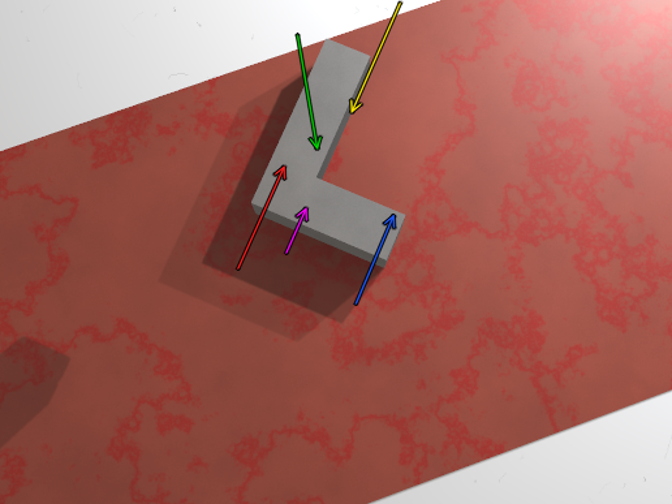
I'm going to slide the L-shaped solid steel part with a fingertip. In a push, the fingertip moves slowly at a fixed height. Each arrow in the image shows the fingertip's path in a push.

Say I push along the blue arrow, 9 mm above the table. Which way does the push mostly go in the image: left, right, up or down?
up

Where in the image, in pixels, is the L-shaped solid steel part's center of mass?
[325, 165]

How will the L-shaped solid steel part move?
It slides, and turns counterclockwise by about 25° (seen from above).
